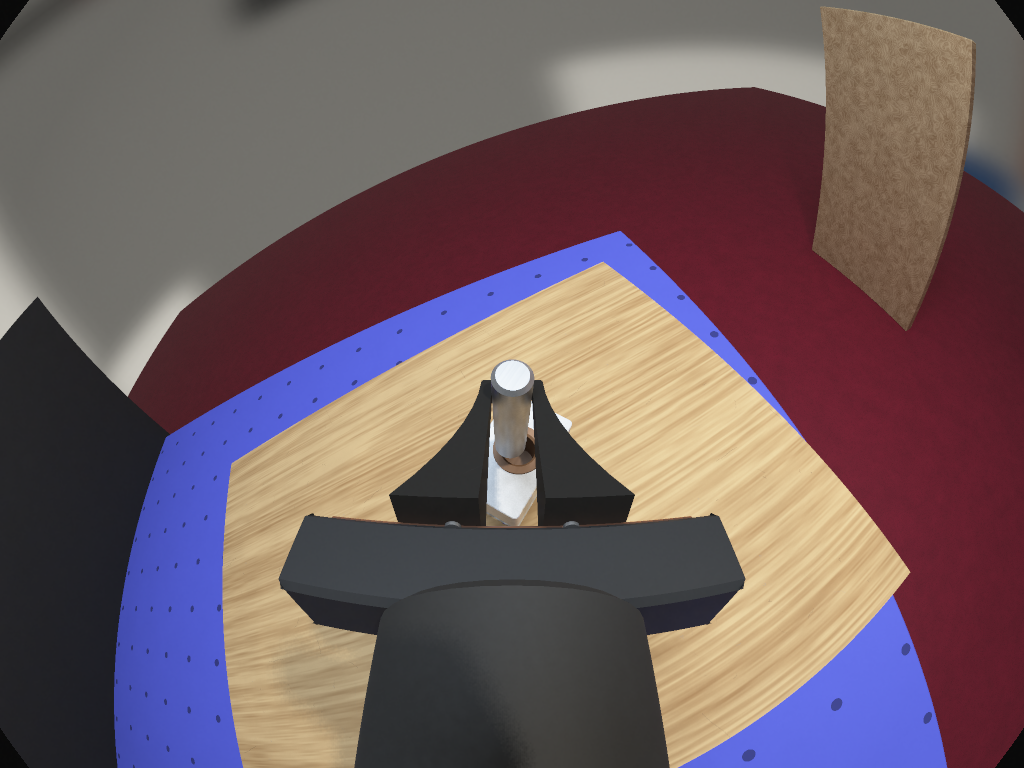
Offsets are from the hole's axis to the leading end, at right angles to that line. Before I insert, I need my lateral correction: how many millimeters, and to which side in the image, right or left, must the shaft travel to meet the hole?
5.5 mm, right

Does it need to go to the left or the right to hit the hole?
right

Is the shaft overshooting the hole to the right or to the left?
left
